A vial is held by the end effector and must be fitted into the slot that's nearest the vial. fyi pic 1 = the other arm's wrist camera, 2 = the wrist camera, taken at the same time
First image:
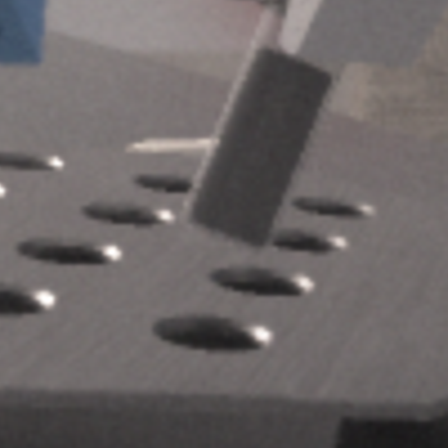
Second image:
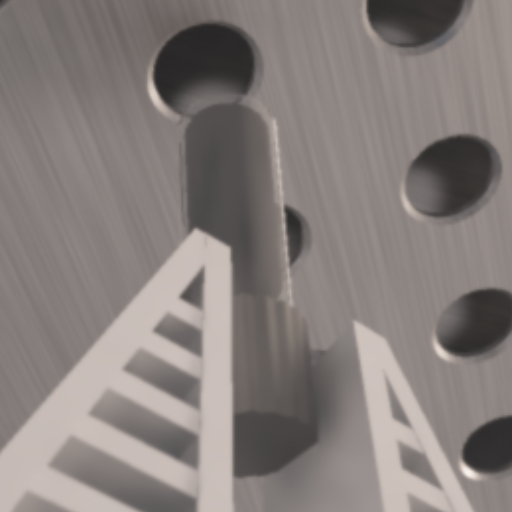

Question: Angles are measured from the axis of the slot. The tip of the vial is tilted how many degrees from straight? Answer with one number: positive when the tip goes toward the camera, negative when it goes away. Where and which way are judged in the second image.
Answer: +16°
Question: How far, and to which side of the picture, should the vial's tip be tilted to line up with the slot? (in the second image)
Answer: 15° to the left
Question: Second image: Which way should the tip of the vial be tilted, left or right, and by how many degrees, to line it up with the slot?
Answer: Left, 15 degrees
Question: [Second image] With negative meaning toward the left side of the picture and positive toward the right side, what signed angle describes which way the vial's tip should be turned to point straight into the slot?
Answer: -15°
